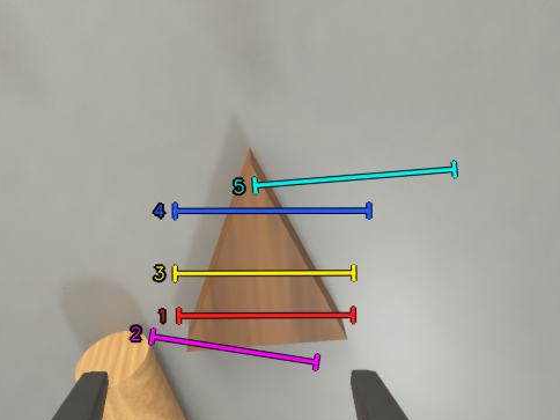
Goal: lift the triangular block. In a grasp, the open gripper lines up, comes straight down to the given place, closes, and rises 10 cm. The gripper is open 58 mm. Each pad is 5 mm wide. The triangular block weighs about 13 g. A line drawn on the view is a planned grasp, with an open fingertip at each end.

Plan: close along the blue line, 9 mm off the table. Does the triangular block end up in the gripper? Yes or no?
Yes
